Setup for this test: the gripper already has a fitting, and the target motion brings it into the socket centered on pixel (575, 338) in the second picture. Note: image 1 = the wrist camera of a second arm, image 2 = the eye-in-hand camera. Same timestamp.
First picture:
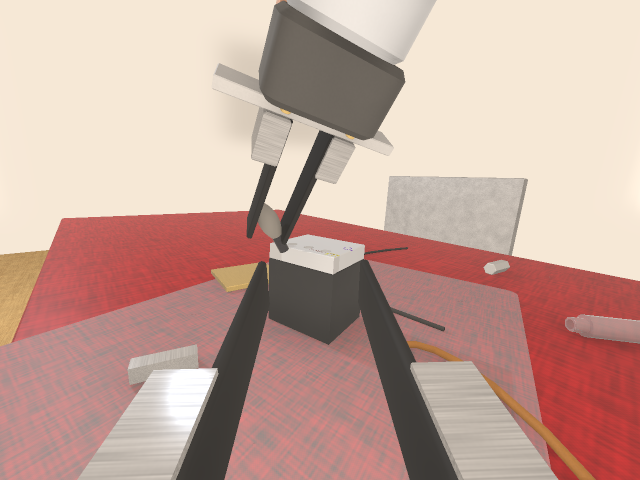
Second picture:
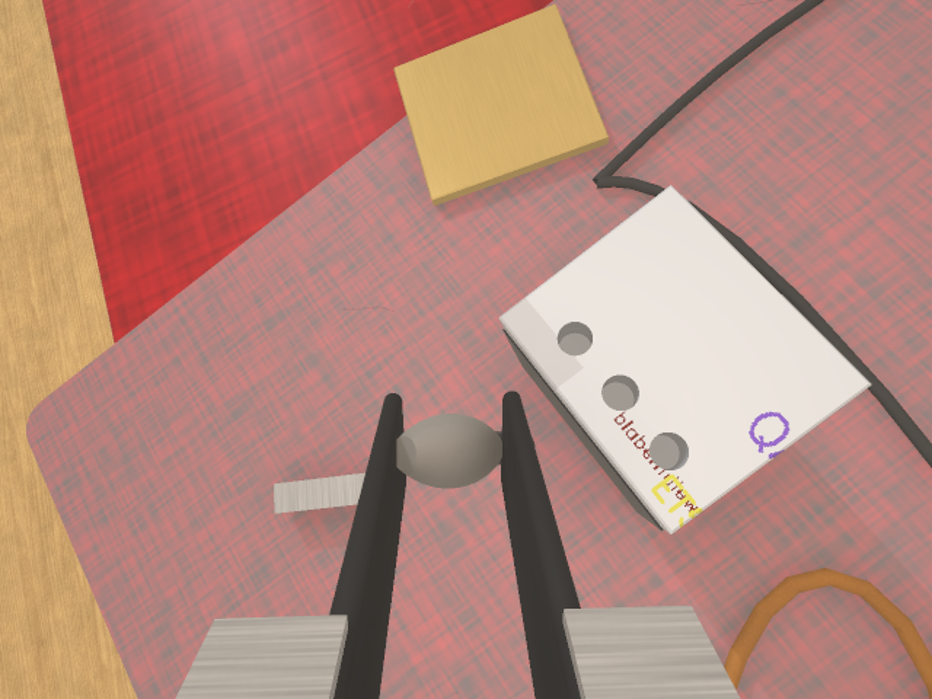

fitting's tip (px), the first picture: (284, 250)
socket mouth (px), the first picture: (293, 244)
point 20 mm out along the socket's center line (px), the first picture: (293, 221)
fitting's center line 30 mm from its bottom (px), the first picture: (266, 215)
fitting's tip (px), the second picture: (522, 446)
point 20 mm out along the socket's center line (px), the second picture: (574, 317)
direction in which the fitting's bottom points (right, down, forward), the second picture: [0.63, 0.11, 0.77]
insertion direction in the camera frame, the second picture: [0.19, 0.21, 0.96]
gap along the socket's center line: 2 mm
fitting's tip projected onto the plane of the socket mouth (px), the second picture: (522, 446)
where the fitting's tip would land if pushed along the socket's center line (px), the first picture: (284, 252)
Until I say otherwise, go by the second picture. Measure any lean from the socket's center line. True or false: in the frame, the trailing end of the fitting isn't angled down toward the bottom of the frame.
False
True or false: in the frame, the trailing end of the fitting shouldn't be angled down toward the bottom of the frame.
True
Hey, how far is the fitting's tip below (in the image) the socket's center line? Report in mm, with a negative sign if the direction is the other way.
+26
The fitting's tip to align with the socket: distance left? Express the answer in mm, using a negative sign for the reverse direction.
-13
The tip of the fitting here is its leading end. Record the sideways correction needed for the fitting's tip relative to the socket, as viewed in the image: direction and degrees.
Left, 28°
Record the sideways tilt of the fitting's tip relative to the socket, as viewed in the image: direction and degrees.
Right, 28°
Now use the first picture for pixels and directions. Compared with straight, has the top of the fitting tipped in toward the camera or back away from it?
It has tipped 11 degrees in toward the camera.
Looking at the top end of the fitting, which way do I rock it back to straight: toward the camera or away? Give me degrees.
Away from the camera, 11°
